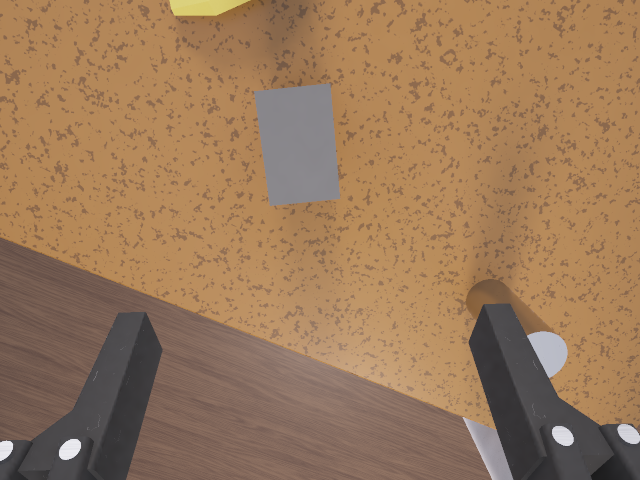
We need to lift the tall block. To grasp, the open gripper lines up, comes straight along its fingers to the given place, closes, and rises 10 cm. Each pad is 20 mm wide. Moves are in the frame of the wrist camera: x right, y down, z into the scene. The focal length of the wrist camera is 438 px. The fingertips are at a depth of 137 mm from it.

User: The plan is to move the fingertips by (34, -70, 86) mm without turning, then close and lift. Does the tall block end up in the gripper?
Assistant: No.
